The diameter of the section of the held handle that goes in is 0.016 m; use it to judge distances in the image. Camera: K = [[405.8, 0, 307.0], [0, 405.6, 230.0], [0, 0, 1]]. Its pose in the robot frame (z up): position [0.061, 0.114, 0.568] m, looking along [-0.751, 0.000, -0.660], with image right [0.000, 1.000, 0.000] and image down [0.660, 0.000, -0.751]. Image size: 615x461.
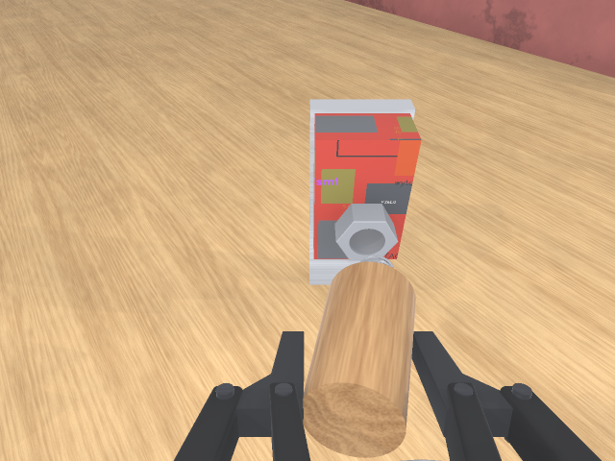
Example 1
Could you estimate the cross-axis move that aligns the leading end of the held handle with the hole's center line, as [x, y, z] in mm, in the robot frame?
[0.0, -0.4, -6.9]

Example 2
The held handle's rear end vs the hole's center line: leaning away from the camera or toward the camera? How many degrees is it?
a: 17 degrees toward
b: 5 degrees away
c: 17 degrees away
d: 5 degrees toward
a

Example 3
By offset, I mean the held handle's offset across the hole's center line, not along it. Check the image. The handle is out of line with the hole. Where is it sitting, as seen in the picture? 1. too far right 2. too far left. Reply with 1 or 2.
1

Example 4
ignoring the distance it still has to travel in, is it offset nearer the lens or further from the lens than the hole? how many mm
nearer the lens, 7 mm

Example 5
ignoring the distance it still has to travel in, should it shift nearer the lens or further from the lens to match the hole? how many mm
further from the lens, 7 mm

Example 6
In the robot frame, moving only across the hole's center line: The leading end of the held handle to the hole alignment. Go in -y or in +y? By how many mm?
0 mm

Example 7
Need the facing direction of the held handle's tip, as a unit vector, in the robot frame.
[-0.94, 0.23, -0.24]

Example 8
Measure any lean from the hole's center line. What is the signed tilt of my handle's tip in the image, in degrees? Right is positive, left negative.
10°
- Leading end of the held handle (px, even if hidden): (376, 270)
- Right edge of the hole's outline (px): (385, 239)
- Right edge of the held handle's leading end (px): (393, 269)
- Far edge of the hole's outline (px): (369, 254)
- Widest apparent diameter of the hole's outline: 36 px
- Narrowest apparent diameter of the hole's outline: 26 px
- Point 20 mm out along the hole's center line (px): (372, 272)
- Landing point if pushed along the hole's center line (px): (369, 231)
